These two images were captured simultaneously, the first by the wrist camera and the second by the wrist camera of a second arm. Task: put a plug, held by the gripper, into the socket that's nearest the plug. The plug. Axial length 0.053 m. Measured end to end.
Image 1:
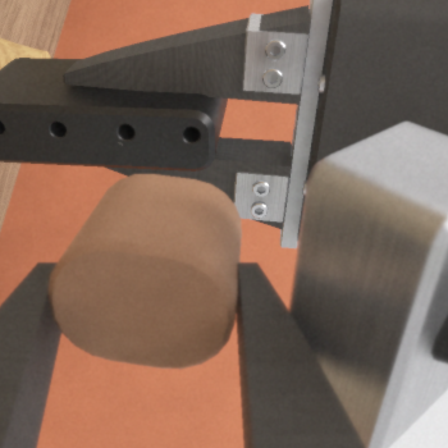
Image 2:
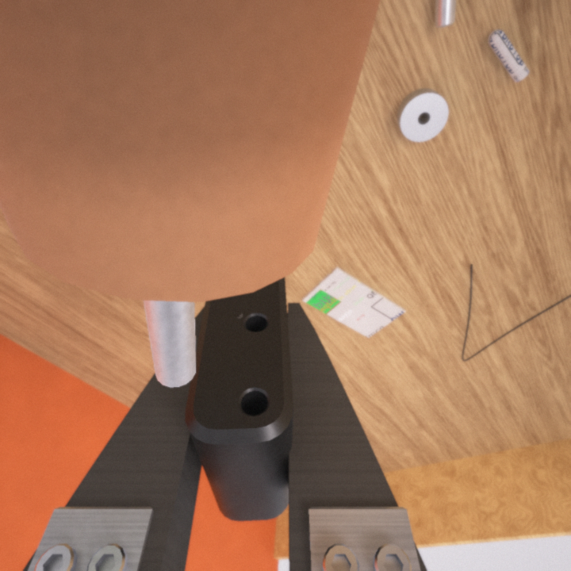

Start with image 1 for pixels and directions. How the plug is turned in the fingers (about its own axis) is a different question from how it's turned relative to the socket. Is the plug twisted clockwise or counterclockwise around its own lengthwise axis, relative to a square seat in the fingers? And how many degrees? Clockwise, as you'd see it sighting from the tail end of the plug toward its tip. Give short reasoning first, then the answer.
Across its tip, its midline runs from (135, 190) to (224, 202)
Square in the fingers, that would run from (135, 195) to (225, 198)
So it's rolled about 6° clockwise
Final answer: Clockwise, 6°

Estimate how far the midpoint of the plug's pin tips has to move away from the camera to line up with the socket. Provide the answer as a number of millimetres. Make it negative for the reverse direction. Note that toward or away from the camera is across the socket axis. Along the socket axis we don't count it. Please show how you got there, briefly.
Image 1: tip at (179, 196), socket at (158, 134)
Image 2: tip at (196, 311), socket at (255, 357)
Let g be the gap along the axis, d the offset away from image 1's camera, and s the offset to the right in image 1
s ≈ 11.3 mm
In image 1 it looks 12.1 mm out along the axis: 0.46 g + 0.89 d - 0.07 s = 12.1
In image 2 it looks -7.2 mm across the axis (right is positive): -0.9 d - 0.44 s = -7.2
Solving: g = 23.2 mm, d = 2.5 mm
Final answer: -2.5

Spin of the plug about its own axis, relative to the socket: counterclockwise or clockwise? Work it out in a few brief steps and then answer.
Across its tip, its midline runs from (135, 190) to (224, 202)
Matched to the socket, that would run from (135, 194) to (225, 198)
So it's rolled about 5° clockwise
Final answer: Clockwise

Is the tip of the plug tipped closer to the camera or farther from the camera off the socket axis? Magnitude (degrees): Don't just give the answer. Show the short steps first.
If it were straight, the plug would be seen about 32° from end-on
It's seen about 23° from end-on
Its tail end leans 32 - 23 = 9° closer to the camera, so its tip points farther from the camera
Final answer: Farther, 9°
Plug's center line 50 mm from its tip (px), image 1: (142, 302)
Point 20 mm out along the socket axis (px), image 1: (143, 166)
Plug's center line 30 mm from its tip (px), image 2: (191, 44)
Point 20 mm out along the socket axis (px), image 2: (248, 281)
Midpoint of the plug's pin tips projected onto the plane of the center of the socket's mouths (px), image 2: (218, 403)
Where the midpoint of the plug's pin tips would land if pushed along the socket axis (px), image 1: (192, 155)

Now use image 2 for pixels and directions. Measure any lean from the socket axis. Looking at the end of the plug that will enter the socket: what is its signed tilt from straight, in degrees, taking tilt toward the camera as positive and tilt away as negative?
-3°
